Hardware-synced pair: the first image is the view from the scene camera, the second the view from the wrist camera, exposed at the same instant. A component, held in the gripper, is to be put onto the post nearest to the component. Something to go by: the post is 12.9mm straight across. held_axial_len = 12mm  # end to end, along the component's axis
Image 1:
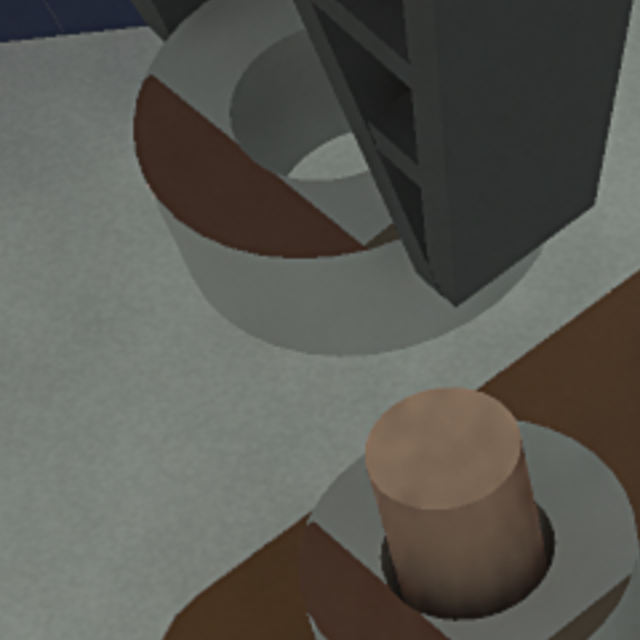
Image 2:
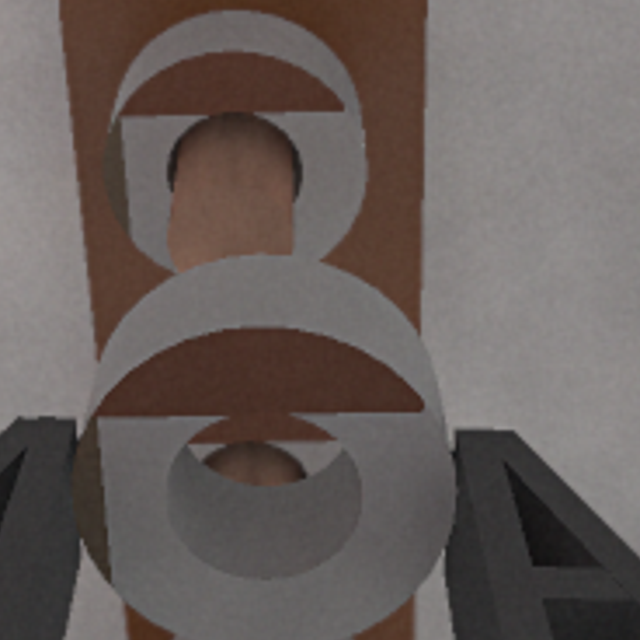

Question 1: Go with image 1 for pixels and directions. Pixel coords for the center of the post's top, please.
(443, 447)
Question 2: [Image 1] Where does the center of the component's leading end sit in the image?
(372, 203)
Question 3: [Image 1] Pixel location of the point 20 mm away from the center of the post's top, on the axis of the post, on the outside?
(404, 290)
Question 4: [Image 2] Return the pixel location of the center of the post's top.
(230, 240)
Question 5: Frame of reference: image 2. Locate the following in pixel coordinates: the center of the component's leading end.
(265, 410)
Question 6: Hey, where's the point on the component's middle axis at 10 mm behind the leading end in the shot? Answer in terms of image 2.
(264, 480)
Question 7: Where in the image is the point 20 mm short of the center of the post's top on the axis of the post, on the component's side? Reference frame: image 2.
(223, 356)
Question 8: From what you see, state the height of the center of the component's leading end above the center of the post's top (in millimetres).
26.1 mm
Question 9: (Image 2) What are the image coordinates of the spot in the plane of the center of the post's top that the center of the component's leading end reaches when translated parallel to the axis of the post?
(268, 250)
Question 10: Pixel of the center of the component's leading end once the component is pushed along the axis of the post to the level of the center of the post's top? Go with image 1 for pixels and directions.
(425, 414)
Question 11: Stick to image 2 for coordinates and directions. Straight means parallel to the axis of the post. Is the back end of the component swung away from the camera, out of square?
No
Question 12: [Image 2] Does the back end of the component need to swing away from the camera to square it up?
Yes
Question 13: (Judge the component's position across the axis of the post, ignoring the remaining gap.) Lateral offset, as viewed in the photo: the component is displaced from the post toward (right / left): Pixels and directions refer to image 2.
Right
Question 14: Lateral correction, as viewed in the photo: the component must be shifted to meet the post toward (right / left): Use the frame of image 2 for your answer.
Left
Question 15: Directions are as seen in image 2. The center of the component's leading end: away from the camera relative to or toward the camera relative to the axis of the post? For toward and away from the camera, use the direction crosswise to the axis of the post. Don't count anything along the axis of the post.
away
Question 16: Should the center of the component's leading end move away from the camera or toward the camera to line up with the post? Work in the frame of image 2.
toward
